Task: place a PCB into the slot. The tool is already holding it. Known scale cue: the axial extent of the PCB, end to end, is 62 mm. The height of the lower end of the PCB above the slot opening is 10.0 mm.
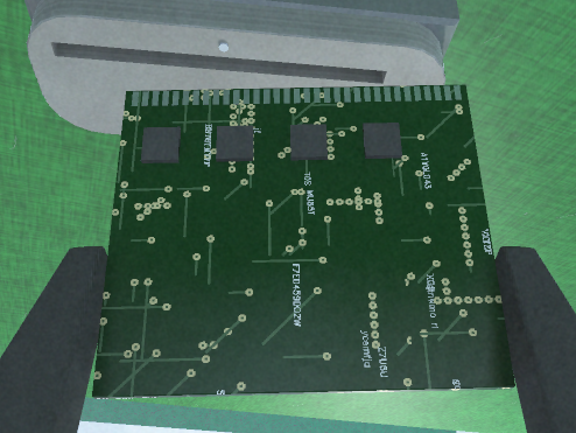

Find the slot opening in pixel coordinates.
(223, 63)

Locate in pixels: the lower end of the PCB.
(296, 89)

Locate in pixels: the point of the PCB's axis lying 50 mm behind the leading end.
(302, 324)

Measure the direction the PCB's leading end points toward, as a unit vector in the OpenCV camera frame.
[-0.02, -0.92, 0.39]

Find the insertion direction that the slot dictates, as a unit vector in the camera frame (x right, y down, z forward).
[-0.01, -0.90, 0.44]

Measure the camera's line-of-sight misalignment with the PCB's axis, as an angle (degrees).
49°

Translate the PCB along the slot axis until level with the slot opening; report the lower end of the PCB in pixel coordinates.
(296, 53)

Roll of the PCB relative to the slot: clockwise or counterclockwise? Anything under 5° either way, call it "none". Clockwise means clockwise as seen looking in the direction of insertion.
counterclockwise

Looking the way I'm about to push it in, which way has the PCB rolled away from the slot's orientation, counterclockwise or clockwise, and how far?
Counterclockwise, 7°.

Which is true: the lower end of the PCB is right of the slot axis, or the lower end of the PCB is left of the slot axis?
right

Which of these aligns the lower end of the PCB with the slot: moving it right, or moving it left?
left

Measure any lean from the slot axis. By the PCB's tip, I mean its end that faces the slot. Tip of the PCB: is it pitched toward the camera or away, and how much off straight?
Toward, 3°

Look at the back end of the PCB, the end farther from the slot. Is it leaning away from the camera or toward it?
Away

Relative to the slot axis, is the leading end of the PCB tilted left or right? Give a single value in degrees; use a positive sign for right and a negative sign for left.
-1

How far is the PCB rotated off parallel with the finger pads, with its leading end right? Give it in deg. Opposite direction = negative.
-1

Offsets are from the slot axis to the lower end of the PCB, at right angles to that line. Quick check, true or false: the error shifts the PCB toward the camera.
True
